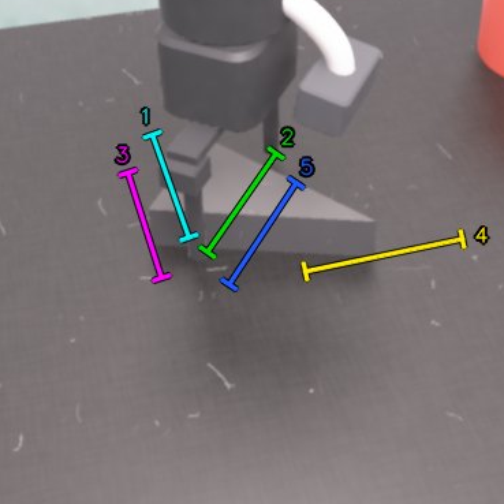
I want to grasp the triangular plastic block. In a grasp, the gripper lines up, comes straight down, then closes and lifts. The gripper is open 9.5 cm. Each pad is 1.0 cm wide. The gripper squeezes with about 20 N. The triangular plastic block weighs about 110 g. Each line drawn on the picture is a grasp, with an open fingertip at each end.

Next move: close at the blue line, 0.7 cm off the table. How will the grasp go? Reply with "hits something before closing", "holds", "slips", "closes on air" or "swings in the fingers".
holds
